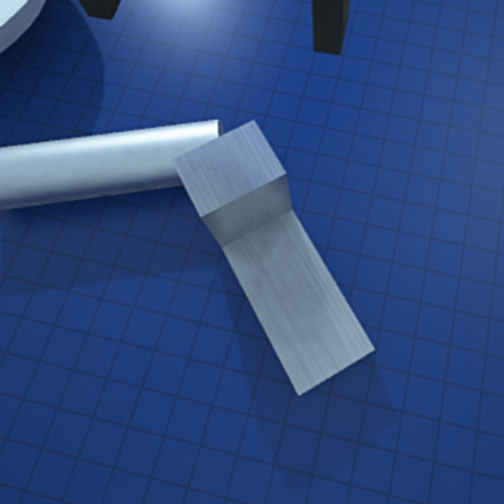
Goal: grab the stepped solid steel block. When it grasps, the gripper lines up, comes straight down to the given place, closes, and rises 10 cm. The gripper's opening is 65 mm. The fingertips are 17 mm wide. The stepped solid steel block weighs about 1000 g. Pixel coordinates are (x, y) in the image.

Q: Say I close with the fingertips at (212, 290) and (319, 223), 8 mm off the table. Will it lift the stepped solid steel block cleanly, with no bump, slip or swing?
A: Yes.
